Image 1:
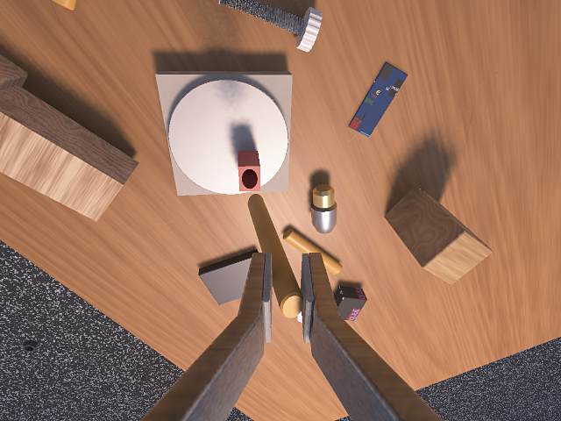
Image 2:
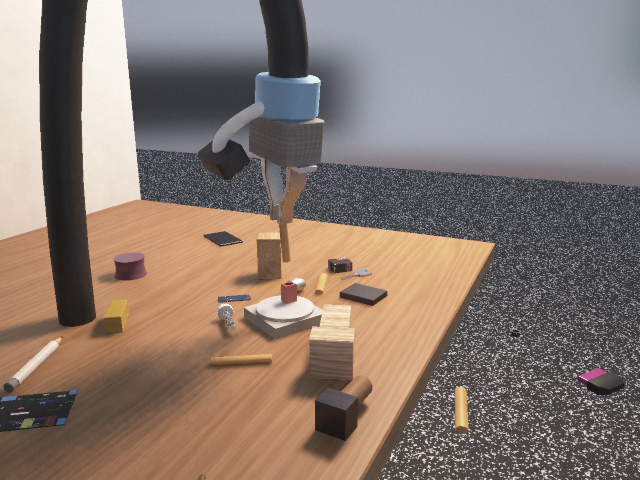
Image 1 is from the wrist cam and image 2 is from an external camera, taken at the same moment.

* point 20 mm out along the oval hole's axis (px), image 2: [288, 268]
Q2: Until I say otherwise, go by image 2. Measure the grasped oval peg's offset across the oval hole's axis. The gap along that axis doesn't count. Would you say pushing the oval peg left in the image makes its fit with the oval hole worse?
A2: Yes
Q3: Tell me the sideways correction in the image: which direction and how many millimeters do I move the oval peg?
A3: Right, 1.9 mm
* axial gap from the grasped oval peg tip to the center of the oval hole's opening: 27.8 mm
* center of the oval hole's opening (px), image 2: [288, 283]
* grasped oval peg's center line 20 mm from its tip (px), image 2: [285, 245]
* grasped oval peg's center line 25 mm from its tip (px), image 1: [266, 234]
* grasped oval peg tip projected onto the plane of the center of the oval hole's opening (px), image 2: [287, 283]
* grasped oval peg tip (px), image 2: [286, 261]
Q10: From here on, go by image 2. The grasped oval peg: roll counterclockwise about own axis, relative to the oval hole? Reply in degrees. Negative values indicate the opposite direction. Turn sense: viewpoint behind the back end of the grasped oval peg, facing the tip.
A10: 1
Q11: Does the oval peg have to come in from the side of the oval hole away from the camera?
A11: Yes
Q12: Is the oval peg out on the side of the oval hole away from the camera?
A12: Yes
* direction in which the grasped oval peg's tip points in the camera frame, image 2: [0.08, 0.98, 0.20]
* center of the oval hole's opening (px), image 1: [249, 179]
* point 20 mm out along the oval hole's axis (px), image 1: [251, 197]
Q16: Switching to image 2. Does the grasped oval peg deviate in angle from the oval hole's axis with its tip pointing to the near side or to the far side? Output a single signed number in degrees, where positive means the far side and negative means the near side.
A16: -6
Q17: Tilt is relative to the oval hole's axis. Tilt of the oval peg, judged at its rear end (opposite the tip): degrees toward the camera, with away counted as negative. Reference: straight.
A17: -6°
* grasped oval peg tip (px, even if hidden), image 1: [255, 203]
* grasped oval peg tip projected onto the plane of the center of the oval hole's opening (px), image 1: [253, 177]
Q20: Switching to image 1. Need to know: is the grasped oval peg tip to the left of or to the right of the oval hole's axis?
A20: right
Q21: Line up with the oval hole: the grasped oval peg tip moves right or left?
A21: left
